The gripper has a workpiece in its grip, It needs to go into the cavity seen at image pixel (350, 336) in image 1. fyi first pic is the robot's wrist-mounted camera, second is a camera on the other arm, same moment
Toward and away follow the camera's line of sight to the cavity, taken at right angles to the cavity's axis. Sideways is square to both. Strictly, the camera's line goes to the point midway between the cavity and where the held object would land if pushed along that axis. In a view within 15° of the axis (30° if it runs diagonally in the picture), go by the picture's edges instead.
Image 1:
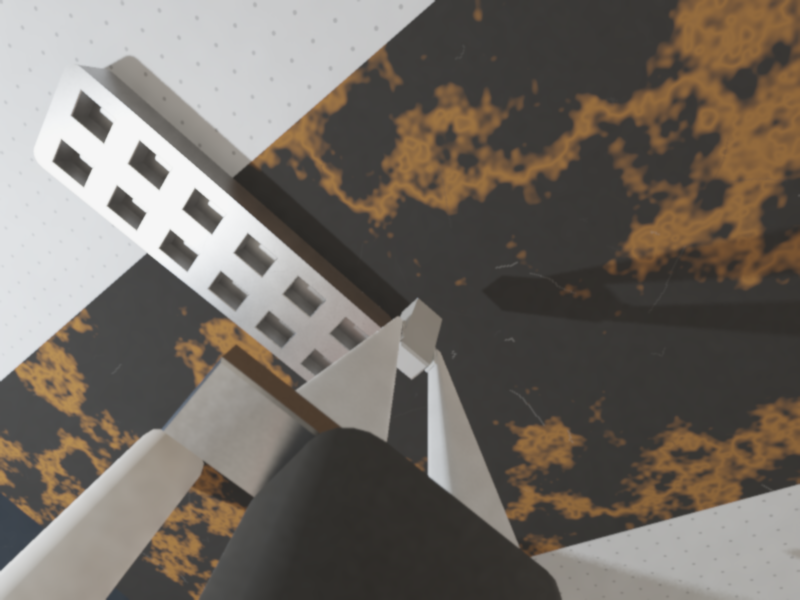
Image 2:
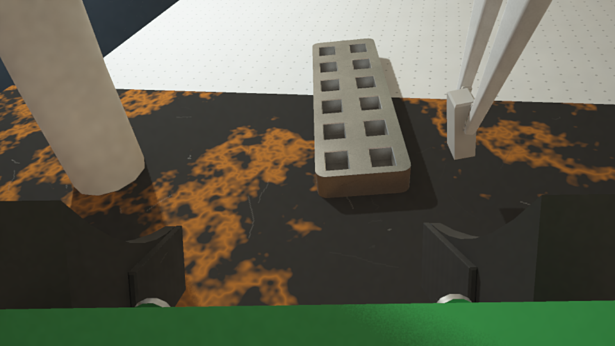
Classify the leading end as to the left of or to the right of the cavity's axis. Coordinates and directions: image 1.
right
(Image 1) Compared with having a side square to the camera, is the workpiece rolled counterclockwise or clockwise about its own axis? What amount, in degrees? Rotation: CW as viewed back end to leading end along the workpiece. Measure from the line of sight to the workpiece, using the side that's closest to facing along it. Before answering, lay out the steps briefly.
Across its leading end, its midline runs from [412, 305] to [432, 323]
Square to the camera, that would run from [409, 309] to [435, 319]
So it's rolled about 25° clockwise
So: 25 degrees clockwise
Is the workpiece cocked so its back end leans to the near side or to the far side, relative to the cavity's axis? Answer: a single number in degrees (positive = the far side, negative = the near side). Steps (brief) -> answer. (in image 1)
If it were straight, the workpiece would be seen about 26° from end-on
It's seen about 33° from end-on
Its back end leans 33 - 26 = 7° to the far side, so its leading end points to the near side
So: 7
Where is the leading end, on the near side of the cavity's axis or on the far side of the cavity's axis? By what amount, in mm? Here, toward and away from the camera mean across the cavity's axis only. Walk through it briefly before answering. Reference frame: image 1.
Image 1: leading end at [422, 314], cavity at [350, 336]
Image 2: leading end at [460, 150], cavity at [382, 156]
Let g be the gap along the axis, d the offset away from image 1's camera, and s the offset to the right in image 1
s ≈ 27.3 mm
In image 1 it looks -24.5 mm out along the axis: 0.55 g + 0.83 d - 0.1 s = -24.5
In image 2 it looks 3.6 mm out along the axis: 0.79 g - 0.29 d - 0.54 s = 3.6
Solving: g = 10.9 mm, d = -33.5 mm
So: 33.5 mm to the near side
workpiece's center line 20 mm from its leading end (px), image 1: [413, 339]
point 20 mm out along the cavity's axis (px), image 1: [339, 357]
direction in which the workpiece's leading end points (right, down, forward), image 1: [0.22, -0.48, 0.85]
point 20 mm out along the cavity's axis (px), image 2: [382, 128]
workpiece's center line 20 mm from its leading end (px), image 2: [461, 121]
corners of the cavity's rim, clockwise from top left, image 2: [368, 148], [391, 146], [396, 165], [372, 166]
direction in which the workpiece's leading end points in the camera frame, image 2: [0.22, 0.73, 0.64]
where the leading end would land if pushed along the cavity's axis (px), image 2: [458, 166]
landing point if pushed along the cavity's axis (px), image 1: [425, 304]
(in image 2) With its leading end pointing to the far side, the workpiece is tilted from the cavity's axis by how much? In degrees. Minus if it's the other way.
3
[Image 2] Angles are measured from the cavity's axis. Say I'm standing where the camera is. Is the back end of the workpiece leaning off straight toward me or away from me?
Toward
